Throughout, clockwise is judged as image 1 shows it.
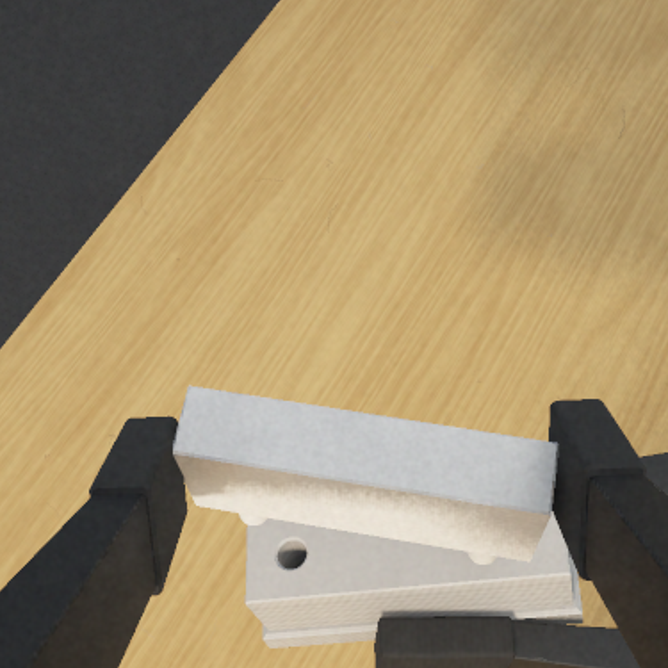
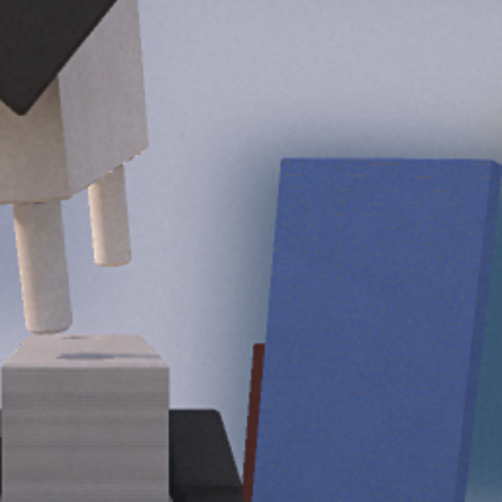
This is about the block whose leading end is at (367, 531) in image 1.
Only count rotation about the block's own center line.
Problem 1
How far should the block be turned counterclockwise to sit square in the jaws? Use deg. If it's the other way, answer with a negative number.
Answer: +12
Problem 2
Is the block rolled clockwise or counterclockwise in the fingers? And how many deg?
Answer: 12 degrees clockwise
